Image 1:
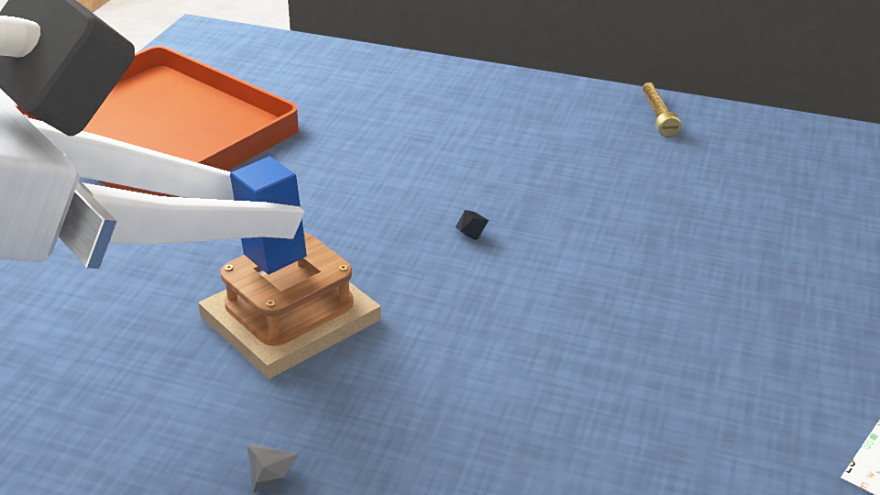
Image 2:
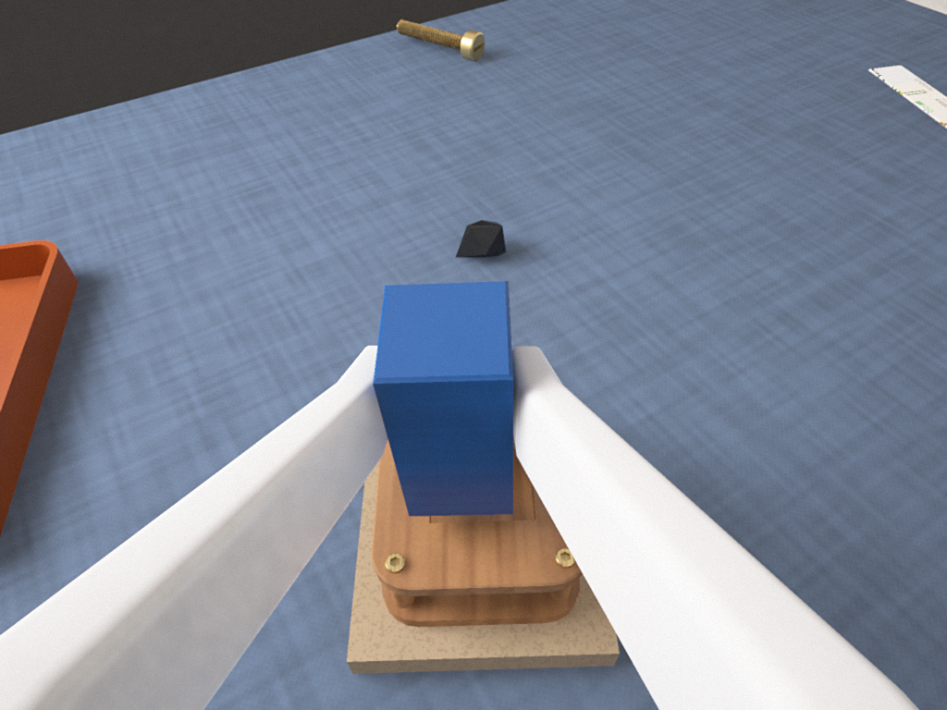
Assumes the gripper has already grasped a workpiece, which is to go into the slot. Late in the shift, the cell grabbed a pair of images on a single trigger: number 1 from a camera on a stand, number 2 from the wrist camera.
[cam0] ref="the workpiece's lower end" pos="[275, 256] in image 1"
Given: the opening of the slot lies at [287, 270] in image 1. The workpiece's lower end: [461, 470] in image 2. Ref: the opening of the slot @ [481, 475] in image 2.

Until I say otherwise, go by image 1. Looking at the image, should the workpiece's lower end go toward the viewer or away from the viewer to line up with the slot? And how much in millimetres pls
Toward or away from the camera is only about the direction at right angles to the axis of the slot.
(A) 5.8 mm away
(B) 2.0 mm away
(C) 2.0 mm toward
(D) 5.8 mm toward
C
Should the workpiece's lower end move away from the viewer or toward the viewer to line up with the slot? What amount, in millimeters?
Toward, 2.0 mm
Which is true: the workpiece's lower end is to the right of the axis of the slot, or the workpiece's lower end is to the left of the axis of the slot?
Left
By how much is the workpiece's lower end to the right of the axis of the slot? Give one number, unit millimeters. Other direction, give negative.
-5.0
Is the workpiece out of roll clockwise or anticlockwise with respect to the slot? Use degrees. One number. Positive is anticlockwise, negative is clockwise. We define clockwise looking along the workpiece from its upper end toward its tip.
-1
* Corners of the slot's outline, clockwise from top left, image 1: [253, 268], [293, 249], [321, 271], [280, 291]
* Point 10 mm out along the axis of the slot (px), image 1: [285, 253]
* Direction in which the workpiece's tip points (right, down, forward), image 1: [0.04, 0.81, 0.59]
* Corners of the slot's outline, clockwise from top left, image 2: [431, 435], [527, 432], [536, 520], [429, 523]
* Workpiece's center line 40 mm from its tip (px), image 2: [448, 357]
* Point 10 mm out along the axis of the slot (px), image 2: [480, 451]
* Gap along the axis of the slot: 7.5 mm
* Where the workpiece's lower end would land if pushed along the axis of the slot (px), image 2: [462, 488]
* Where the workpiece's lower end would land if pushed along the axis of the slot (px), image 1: [276, 268]
